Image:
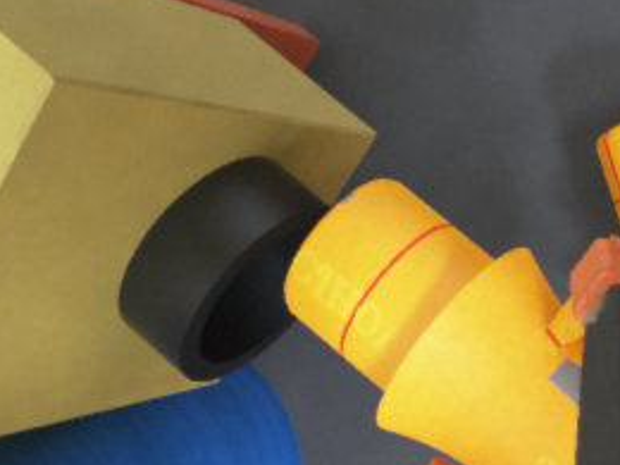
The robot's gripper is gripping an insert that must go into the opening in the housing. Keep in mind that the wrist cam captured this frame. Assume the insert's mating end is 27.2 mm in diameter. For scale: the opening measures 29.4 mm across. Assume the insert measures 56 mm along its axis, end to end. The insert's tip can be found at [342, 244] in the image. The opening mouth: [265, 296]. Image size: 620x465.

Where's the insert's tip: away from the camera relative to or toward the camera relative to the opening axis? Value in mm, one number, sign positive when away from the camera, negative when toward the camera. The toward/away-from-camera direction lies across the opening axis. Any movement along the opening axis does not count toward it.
-8.3
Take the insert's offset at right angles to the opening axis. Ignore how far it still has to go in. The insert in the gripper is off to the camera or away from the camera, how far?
To the camera, 8.3 mm.
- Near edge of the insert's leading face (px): [320, 221]
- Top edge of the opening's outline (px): [322, 231]
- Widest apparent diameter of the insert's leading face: 159 px
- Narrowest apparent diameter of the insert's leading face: 58 px
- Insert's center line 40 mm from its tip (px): [530, 401]
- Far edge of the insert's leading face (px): [360, 264]
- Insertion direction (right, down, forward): [-0.76, -0.63, 0.13]
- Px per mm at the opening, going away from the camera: 2.3
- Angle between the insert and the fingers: 70°
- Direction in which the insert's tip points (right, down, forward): [-0.76, -0.63, 0.13]
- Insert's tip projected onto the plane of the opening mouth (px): [308, 216]
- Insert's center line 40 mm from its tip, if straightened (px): [530, 401]
